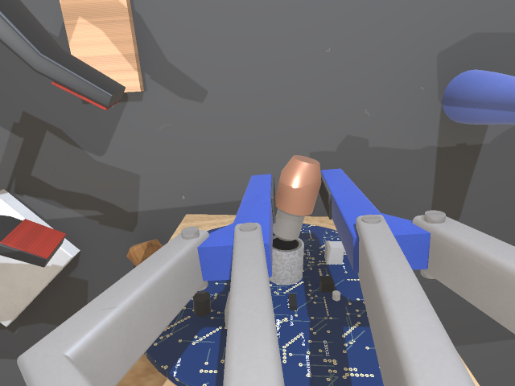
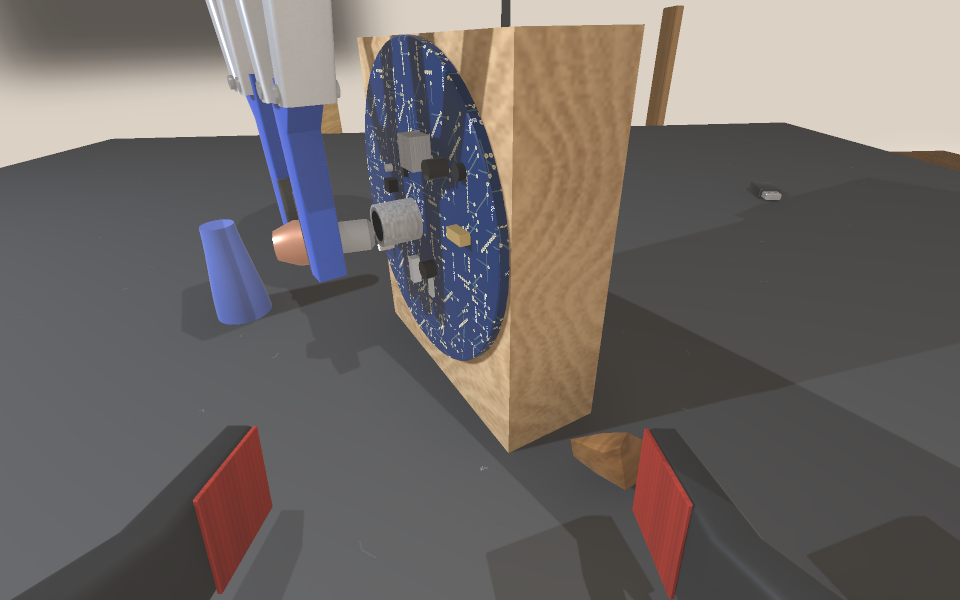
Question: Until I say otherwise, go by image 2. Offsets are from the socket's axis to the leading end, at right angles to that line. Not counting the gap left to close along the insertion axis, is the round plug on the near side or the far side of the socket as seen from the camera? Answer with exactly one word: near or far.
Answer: far

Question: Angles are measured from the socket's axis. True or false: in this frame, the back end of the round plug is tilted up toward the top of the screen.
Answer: True

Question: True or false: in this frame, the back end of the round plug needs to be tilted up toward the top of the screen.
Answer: False

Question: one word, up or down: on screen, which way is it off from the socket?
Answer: down

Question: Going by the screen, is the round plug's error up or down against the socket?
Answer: The error is down on the screen.

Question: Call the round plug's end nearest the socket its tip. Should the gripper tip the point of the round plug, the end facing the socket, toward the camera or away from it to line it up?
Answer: Away from it
